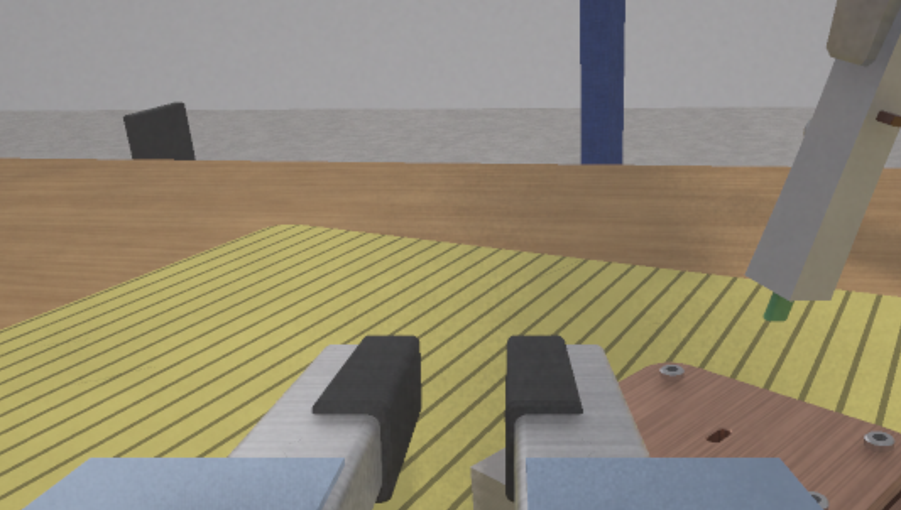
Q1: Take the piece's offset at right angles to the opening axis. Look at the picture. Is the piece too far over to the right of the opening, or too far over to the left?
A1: right

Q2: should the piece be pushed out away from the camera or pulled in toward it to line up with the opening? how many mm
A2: pushed out away from the camera, 3.5 mm

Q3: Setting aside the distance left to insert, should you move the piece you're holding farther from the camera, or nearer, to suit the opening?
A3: Farther

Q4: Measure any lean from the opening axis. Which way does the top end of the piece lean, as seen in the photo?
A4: Right

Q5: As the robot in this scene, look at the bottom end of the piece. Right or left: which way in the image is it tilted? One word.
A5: left

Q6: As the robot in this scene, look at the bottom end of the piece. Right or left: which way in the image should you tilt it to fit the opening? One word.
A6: right
